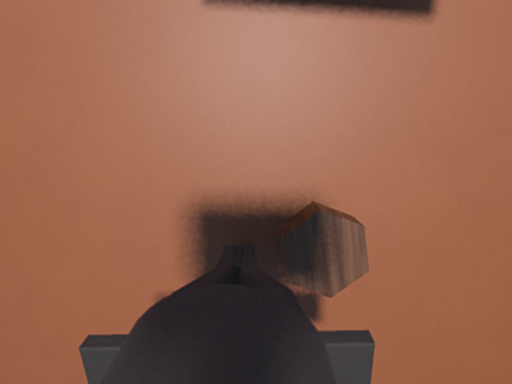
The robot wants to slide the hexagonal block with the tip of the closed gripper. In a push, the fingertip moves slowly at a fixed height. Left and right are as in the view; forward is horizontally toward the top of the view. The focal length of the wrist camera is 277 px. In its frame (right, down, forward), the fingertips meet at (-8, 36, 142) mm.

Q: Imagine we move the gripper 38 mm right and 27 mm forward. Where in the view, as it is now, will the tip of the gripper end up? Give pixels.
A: (317, 212)

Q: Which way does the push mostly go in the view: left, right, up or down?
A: right

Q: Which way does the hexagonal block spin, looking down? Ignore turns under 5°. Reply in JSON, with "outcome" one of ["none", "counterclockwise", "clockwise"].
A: {"outcome": "clockwise"}
